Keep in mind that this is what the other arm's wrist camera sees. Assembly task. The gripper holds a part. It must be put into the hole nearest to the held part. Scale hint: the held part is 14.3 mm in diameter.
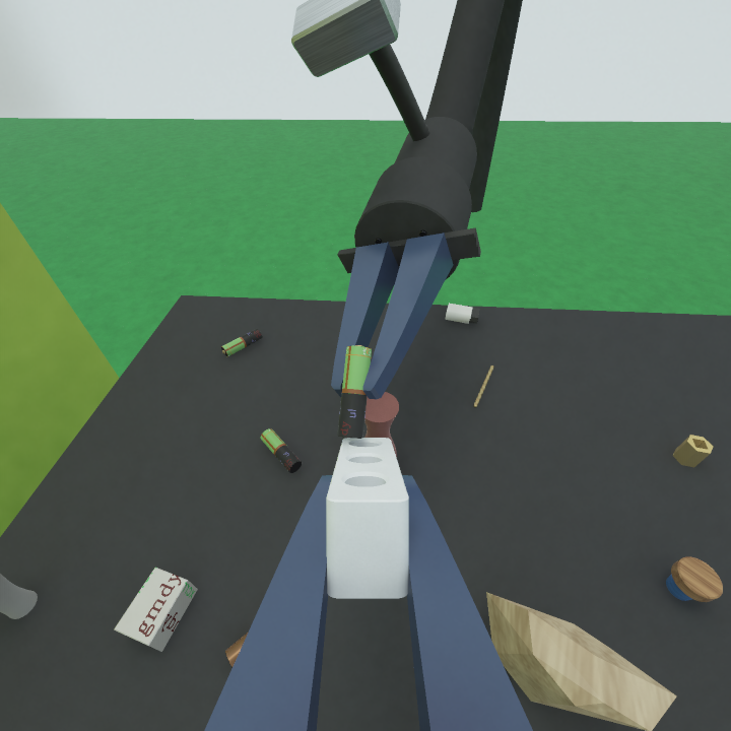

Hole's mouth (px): (365, 443)
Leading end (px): (350, 437)
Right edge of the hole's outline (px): (379, 442)
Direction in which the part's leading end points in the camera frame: [-0.10, 0.99, -0.13]
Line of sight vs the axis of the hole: 77°
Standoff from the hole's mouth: 2.7 mm
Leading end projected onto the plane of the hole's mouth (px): (350, 441)
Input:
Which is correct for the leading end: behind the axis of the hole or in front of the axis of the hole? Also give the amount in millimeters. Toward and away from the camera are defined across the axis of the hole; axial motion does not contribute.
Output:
Can't tell exactly from this view: probably between 0.0 mm and 11.0 mm behind. I'd look again from closer, or from another side.
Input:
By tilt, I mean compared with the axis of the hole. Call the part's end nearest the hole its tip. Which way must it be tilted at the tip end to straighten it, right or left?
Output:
right
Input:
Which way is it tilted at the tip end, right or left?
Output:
left
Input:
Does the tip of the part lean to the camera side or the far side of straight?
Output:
It leans to the camera side, by 8°.
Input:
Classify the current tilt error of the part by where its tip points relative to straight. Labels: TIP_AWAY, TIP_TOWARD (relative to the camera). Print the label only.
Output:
TIP_TOWARD
